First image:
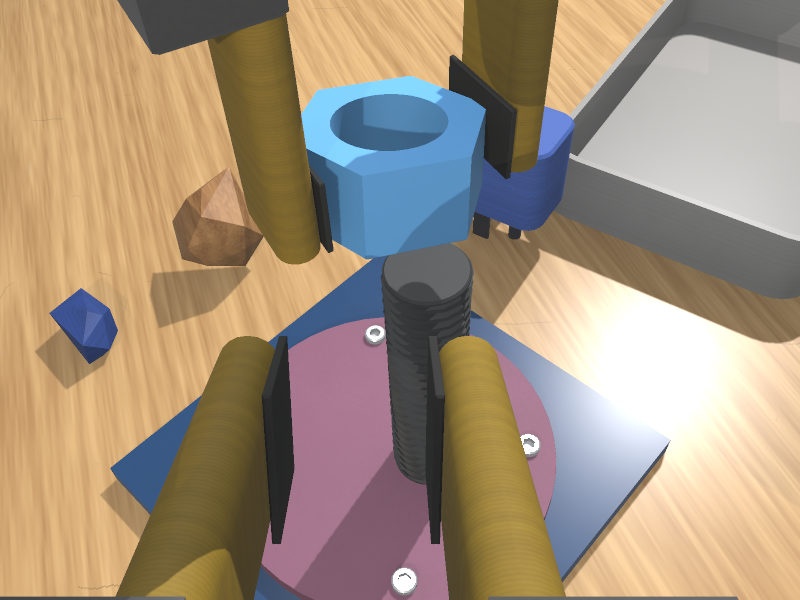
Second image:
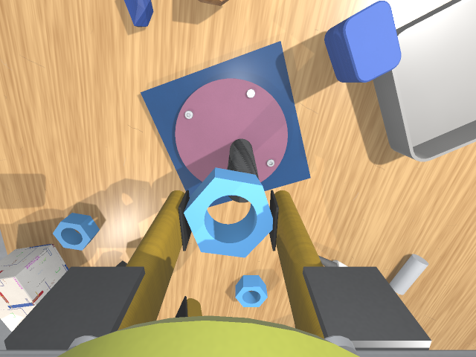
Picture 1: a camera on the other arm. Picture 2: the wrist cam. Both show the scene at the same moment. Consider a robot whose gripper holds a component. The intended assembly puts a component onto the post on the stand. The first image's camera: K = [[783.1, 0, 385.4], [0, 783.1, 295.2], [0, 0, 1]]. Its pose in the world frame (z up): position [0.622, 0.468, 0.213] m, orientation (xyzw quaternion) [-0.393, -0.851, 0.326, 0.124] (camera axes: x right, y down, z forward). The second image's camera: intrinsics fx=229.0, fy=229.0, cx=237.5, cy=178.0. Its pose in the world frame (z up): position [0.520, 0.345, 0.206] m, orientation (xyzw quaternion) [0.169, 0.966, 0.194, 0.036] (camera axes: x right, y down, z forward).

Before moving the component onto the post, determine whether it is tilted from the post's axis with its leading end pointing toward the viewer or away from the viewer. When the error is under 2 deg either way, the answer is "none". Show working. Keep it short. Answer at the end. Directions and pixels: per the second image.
If it were straight, the component would be seen about 29° from end-on
It's seen about 22° from end-on
Its tail end leans 29 - 22 = 7° toward the viewer, so its leading end points away from the viewer
Final answer: away
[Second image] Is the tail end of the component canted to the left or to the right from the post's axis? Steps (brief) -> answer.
Leading end at x=228, y=203
10 mm back along its center line: x=229, y=212
If it were straight, that would be at x=227, y=215
The difference has a component of 2.1 px to the right
At about 2.35 px/mm, that's 2.1 / 2.35 = 0.9 mm
Its tail end leans asin(0.9 / 10) = 5° that way, so its leading end points to the left
Final answer: right
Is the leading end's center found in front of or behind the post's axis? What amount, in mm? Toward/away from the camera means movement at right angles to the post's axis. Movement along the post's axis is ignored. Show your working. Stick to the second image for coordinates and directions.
The second image: leading end at x=228, y=203, post at x=242, y=188
The first image: leading end at x=390, y=202, post at x=426, y=268
Let g be the gap along the axis, d the offset away from the second image's camera, and s the offset to the right in the second image
s ≈ -6.8 mm
In the second image it looks 7.1 mm out along the axis: 0.43 g + 0.9 d + 0.06 s = 7.1
In the first image it looks 12.7 mm out along the axis: 0.68 g - 0.64 d + 0.36 s = 12.7
Solving: g = 20.8 mm, d = -1.6 mm
Final answer: in front, 1.6 mm
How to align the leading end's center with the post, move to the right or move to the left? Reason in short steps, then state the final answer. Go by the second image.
Leading end at x=228, y=203, post at x=242, y=188
Gap along the axis ≈ 20.9 mm
Pushed straight on, it lands at x=230, y=185
Its miss has a component of 12.4 px to the left
Scale that way ≈ 1.81 px/mm
Offset = 12.4 / 1.81 = 6.9 mm
Final answer: right
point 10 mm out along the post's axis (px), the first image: x=426, y=235
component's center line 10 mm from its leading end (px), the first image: x=389, y=155
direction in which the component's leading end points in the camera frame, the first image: [0.02, 0.76, 0.65]
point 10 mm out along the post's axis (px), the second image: x=242, y=196
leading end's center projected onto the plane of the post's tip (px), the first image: x=394, y=276
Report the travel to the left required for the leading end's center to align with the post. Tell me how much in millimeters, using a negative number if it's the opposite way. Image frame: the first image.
-6.8
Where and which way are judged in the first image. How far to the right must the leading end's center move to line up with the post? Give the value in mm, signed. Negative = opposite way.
6.8
